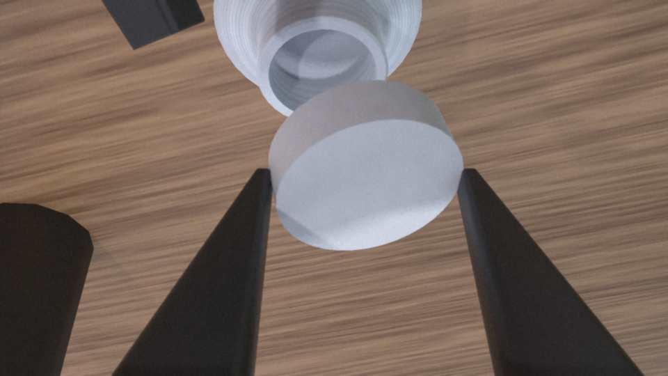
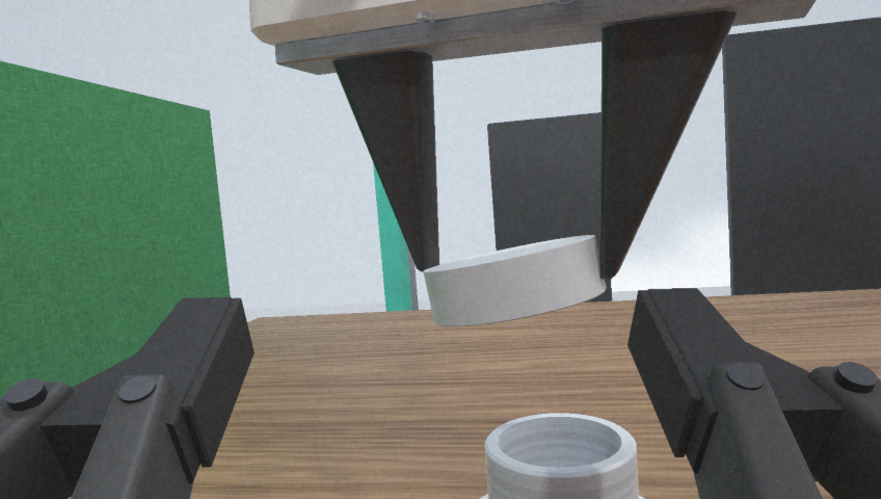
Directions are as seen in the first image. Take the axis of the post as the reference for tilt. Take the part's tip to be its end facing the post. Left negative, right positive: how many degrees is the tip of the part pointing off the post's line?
-8°

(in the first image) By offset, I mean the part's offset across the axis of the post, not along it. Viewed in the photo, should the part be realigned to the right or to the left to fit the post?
Left

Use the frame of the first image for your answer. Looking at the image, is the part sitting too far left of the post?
No

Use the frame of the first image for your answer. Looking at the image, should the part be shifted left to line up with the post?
Yes

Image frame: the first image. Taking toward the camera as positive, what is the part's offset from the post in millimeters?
4.5 mm
